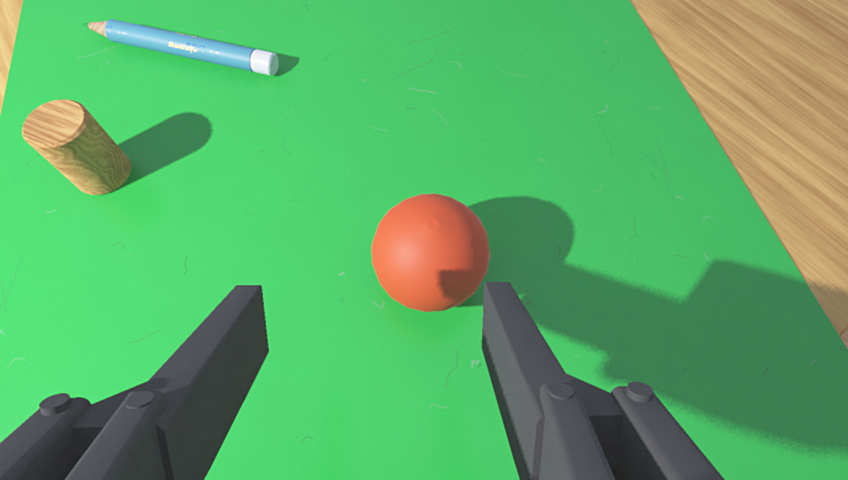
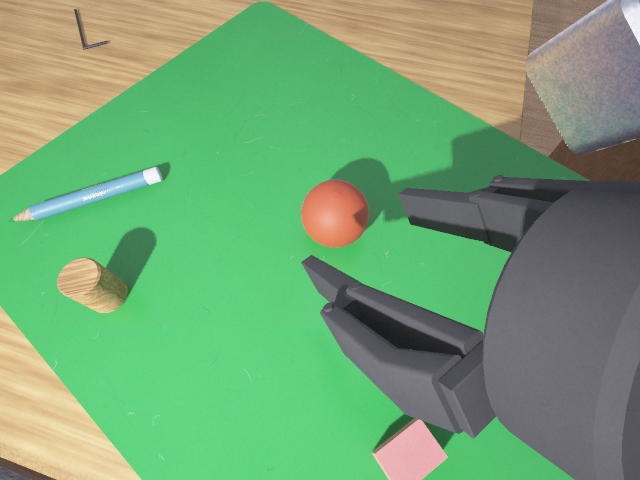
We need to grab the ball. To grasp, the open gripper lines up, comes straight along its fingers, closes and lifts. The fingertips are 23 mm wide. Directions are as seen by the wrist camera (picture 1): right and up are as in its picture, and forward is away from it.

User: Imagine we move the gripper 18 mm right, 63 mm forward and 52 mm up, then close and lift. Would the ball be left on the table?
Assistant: Yes.

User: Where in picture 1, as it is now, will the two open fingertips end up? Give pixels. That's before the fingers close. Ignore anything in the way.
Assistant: [354, 177] and [506, 176]

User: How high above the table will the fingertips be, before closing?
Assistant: 59 mm

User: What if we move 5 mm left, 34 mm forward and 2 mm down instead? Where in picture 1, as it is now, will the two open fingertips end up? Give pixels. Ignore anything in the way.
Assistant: [281, 310] and [458, 308]

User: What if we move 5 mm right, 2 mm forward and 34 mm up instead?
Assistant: [285, 209] and [499, 207]

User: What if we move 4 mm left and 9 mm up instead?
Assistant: [253, 291] and [470, 288]

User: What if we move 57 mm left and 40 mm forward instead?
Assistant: [151, 302] and [325, 300]

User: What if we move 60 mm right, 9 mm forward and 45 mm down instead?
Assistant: [457, 452] and [660, 446]

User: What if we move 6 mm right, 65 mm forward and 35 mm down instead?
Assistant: [327, 376] and [479, 373]

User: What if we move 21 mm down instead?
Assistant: [265, 388] and [482, 383]

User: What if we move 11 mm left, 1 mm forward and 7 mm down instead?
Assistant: [231, 343] and [447, 339]
